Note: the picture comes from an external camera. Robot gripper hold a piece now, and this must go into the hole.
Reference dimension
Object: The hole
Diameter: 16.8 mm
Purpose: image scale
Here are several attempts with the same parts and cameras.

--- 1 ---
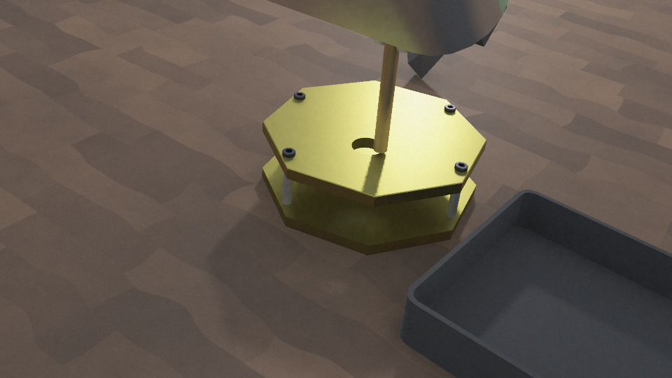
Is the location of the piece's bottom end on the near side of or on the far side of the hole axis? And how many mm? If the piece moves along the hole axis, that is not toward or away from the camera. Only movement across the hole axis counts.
Near side, 3.8 mm
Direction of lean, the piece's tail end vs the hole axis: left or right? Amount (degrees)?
Left, 1°
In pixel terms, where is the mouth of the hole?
(367, 146)

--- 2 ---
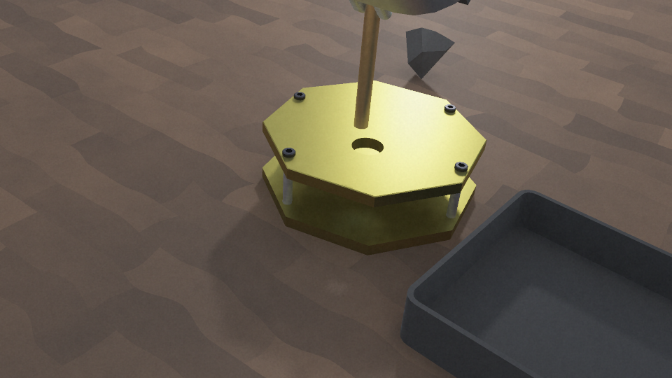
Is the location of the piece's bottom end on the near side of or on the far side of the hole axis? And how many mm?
Near side, 7.0 mm
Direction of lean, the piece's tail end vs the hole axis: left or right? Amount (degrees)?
0°
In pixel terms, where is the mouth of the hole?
(367, 146)

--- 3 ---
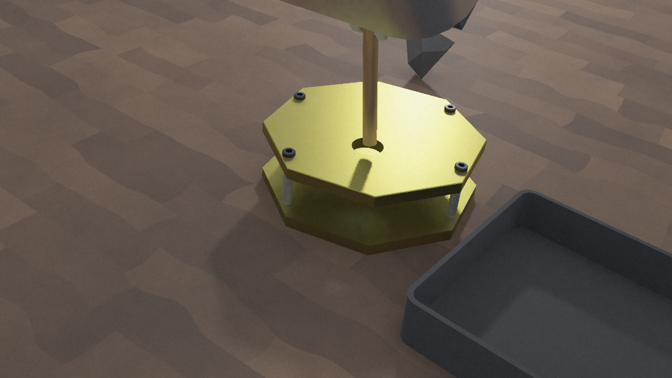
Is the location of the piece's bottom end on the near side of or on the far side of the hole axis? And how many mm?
Near side, 5.0 mm
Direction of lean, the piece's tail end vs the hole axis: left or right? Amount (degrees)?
Left, 5°
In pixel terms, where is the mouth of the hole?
(367, 146)

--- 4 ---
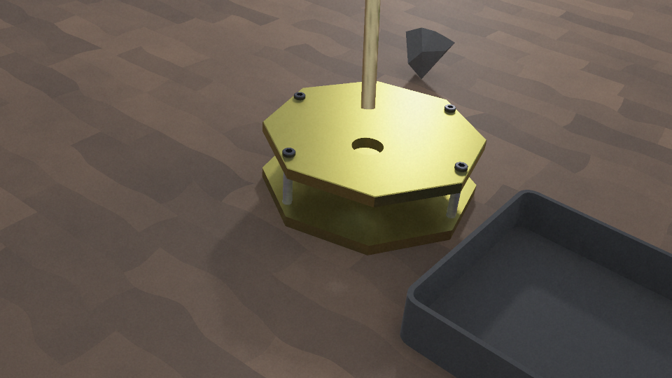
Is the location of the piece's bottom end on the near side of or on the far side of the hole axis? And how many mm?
Near side, 0.5 mm
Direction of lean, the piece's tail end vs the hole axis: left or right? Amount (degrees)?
Left, 4°
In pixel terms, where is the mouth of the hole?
(367, 146)

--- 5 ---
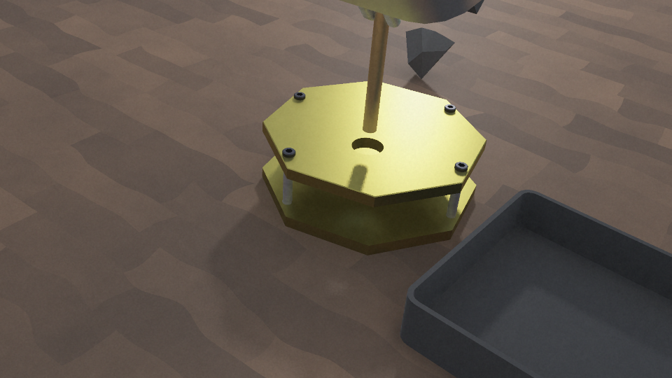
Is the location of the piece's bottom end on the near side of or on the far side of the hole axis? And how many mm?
0.0 mm
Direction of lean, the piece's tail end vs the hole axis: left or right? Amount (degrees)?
0°
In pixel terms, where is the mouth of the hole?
(367, 146)
